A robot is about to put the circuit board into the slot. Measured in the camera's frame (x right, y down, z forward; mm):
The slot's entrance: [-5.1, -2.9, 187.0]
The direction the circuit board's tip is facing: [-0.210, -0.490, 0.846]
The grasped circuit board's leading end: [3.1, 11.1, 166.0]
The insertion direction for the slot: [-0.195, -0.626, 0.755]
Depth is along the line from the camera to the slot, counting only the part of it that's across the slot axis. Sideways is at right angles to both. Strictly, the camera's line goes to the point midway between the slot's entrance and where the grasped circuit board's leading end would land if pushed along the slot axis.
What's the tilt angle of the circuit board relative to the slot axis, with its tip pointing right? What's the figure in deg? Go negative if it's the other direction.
-3
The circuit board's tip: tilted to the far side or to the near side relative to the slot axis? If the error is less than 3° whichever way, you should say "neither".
far side
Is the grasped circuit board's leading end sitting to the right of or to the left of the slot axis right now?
right
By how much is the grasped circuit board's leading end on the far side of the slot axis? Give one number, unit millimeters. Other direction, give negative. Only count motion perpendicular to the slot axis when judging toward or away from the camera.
-2
